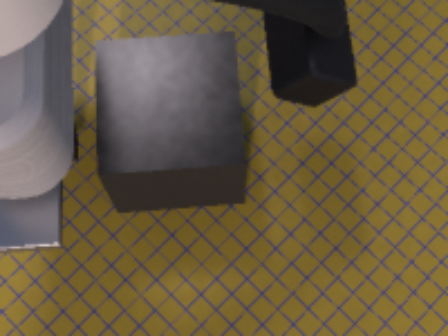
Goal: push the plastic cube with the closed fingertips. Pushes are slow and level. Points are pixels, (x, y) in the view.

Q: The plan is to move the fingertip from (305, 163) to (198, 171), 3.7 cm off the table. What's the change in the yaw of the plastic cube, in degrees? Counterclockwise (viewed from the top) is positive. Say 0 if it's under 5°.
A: -17
